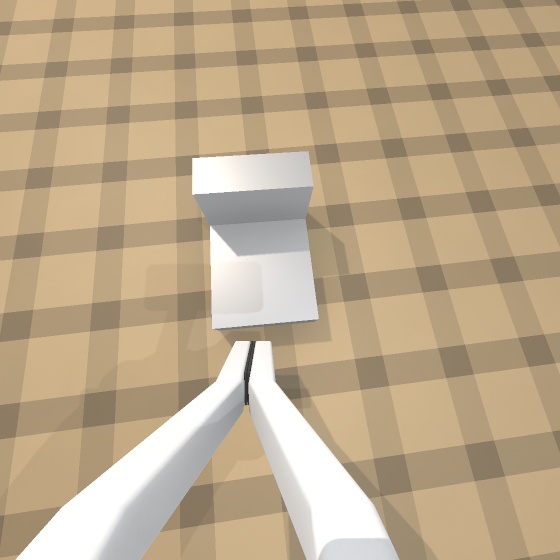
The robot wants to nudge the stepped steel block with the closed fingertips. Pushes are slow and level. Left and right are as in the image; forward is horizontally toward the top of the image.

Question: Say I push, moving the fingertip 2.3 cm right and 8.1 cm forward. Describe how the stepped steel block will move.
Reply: It slides, and turns counterclockwise by about 10° (seen from above).

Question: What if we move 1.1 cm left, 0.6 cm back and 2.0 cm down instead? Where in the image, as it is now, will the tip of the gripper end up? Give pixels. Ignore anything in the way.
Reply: (235, 363)

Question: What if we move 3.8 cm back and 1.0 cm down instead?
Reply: (252, 437)

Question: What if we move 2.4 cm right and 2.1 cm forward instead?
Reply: (302, 310)

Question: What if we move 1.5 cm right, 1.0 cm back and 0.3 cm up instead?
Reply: (284, 378)

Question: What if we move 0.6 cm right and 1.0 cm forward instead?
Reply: (267, 332)

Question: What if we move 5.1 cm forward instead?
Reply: (256, 253)
